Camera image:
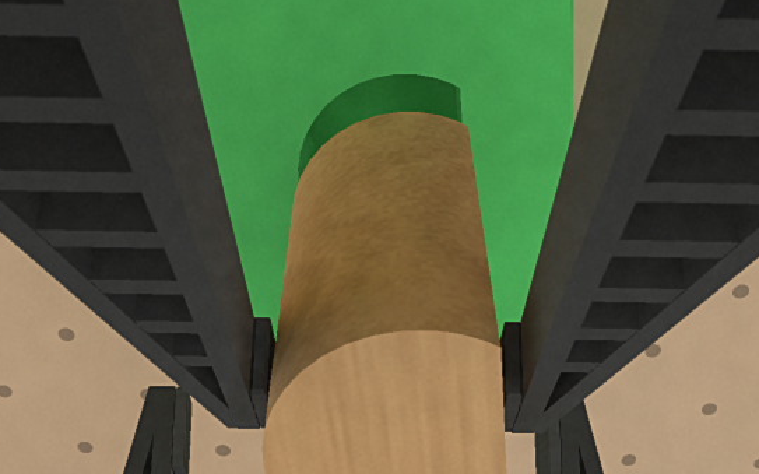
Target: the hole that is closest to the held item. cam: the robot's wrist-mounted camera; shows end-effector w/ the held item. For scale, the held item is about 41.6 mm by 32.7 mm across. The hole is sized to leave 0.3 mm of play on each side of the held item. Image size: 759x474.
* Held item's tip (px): (407, 220)
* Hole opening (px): (404, 176)
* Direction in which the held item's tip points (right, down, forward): [-0.02, -0.61, 0.79]
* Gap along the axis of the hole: 2.38 cm
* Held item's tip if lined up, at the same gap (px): (406, 236)
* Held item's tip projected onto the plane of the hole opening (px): (405, 161)
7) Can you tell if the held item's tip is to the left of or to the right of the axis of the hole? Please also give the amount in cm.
Right, 0.04 cm
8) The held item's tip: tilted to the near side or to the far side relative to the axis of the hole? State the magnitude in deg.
0.0°
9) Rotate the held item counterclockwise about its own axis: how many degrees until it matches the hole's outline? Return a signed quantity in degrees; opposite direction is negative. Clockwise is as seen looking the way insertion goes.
0.0
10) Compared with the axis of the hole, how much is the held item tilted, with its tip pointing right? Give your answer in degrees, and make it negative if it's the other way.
0.0
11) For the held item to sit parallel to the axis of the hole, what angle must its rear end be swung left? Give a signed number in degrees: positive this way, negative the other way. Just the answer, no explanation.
0.0
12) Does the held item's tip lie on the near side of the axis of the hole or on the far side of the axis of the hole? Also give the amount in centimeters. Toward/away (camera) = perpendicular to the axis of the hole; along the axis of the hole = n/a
Near side, 0.32 cm
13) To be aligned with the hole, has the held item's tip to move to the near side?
No
